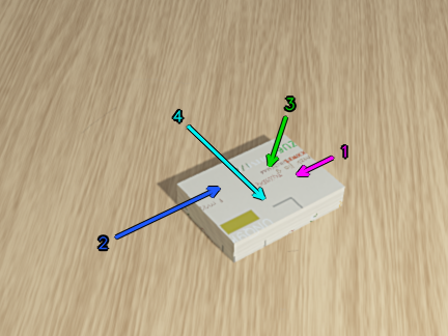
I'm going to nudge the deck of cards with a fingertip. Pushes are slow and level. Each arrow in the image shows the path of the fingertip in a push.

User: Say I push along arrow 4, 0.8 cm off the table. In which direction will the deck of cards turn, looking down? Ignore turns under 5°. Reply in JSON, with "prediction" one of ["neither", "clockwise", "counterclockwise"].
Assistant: {"prediction": "neither"}
